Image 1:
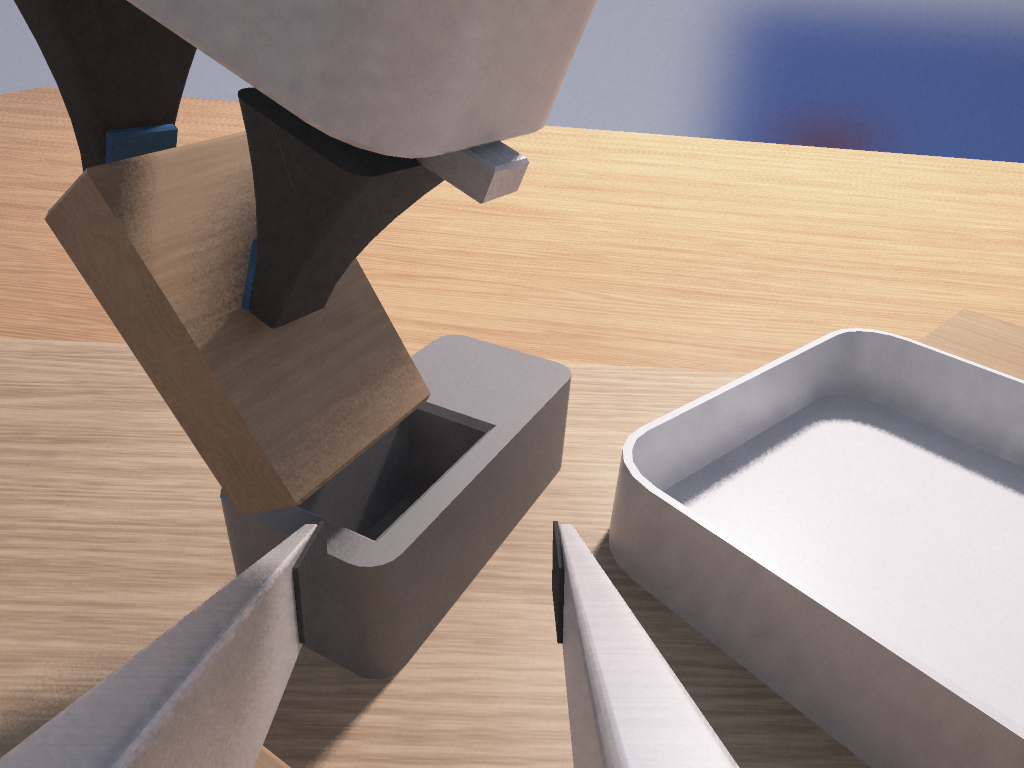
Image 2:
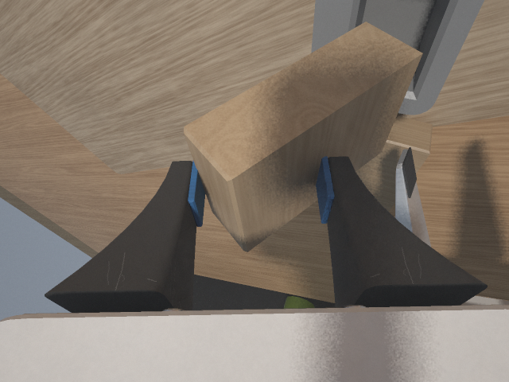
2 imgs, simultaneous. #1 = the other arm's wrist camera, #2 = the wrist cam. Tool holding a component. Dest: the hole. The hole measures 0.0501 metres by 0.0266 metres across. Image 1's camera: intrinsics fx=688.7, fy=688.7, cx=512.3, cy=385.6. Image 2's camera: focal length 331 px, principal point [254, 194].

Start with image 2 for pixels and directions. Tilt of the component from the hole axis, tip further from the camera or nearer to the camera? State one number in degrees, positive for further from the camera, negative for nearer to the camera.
0

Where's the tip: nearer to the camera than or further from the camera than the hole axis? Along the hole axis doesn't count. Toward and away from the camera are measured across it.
Further

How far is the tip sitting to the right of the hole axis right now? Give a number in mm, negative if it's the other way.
-1.1

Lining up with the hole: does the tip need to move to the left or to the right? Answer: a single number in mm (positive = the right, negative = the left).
1.1

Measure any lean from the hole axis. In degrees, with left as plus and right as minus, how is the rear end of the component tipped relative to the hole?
+33°

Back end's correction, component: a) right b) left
a

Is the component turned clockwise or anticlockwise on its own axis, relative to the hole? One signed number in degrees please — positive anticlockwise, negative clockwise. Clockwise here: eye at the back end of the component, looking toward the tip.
-2

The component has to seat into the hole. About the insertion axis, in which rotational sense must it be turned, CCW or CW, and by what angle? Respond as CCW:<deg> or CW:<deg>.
CCW:2
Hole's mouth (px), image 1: [393, 457]
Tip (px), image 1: [343, 453]
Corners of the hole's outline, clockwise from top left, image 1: [282, 493], [407, 399], [486, 426], [374, 534]
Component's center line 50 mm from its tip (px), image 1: [223, 253]
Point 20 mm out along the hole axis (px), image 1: [390, 390]
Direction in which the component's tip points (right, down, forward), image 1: [0.44, 0.86, 0.24]
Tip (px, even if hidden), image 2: [376, 93]
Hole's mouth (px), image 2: [395, 27]
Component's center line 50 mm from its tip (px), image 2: [268, 165]
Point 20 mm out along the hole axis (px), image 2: [387, 62]
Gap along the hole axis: 12.1 mm
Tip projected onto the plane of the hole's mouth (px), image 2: [381, 73]
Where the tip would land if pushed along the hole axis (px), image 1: [347, 495]
